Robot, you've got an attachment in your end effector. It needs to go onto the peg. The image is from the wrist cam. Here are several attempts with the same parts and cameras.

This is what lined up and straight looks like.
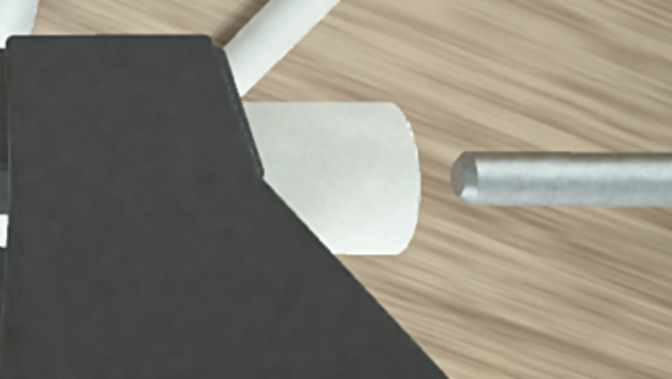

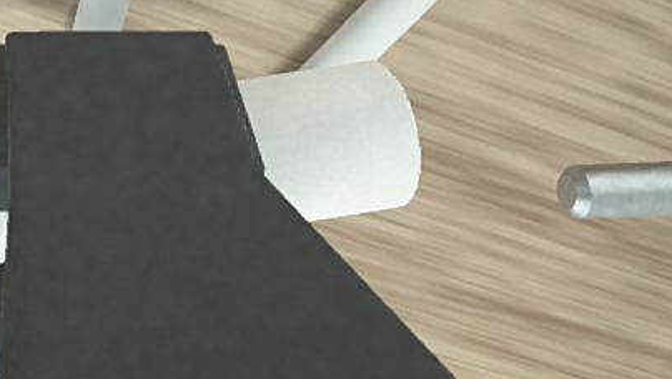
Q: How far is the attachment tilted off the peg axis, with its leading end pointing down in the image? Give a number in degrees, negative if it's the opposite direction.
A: -6.7

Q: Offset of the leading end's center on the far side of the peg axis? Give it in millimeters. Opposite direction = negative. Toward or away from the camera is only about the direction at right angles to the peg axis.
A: 0.6

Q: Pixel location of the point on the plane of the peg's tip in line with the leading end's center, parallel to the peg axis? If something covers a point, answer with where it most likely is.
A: (556, 126)

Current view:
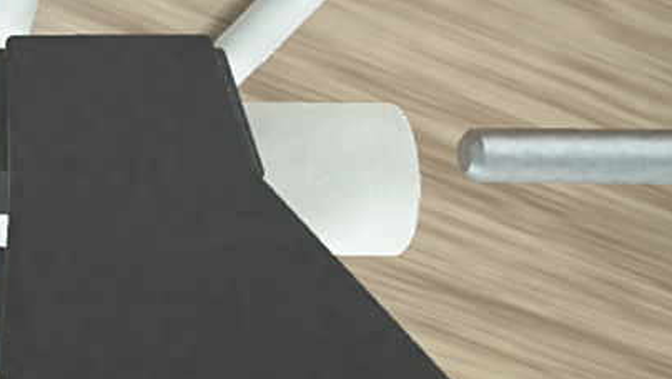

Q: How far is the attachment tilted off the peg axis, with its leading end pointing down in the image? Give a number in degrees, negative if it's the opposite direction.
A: 0.0

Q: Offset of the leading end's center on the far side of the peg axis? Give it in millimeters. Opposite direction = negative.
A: 0.7

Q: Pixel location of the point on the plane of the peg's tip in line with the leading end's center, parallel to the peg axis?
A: (462, 179)

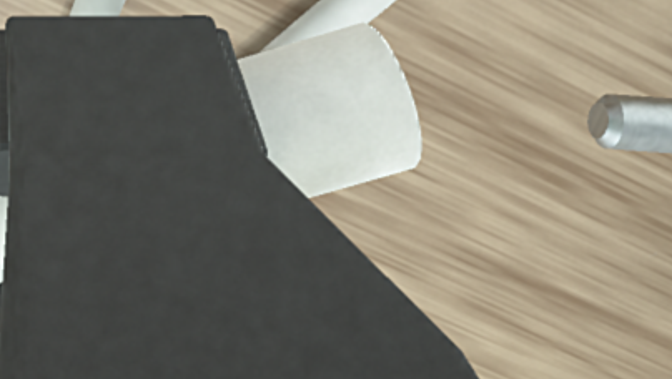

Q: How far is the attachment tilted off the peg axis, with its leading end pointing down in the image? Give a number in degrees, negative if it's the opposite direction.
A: -21.2

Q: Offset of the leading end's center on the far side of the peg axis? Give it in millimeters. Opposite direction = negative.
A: 1.5

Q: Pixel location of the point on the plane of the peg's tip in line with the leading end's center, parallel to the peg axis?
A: (590, 108)

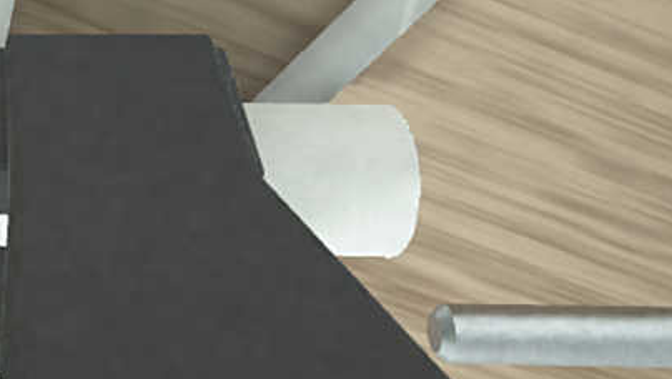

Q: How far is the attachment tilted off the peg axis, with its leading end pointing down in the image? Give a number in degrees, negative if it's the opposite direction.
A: 0.5

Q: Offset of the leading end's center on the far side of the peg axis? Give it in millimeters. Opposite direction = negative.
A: 8.5

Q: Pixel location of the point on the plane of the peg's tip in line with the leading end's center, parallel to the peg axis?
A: (394, 180)

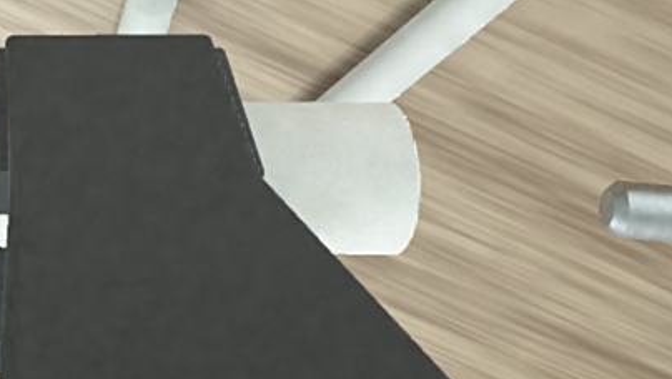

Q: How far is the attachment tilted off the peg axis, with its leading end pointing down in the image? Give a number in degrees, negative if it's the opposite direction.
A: -5.0

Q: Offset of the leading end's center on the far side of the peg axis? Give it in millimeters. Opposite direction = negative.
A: 1.3

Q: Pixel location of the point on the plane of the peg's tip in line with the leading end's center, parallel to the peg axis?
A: (601, 196)

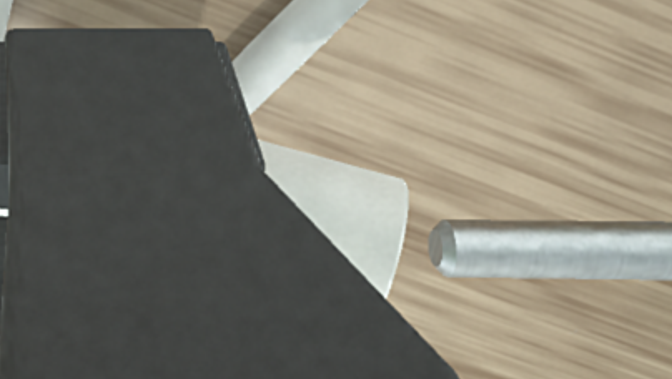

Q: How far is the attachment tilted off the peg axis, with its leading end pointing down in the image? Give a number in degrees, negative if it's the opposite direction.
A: 16.5

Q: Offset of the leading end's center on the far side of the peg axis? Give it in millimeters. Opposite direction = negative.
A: 1.1

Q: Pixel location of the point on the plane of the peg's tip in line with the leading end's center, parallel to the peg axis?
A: (431, 256)

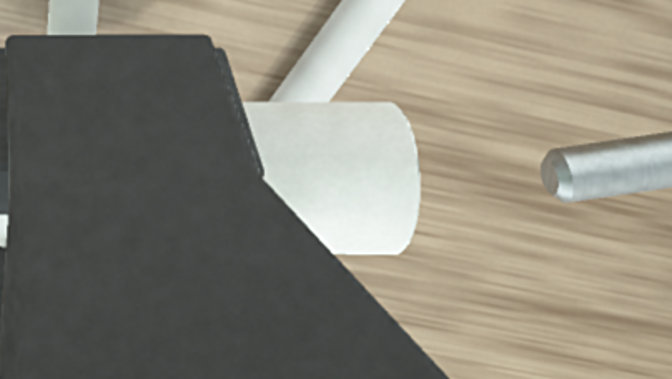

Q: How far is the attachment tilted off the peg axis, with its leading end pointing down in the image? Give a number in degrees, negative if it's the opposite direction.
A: 8.8

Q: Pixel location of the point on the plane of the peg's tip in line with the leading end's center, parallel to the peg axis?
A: (544, 155)
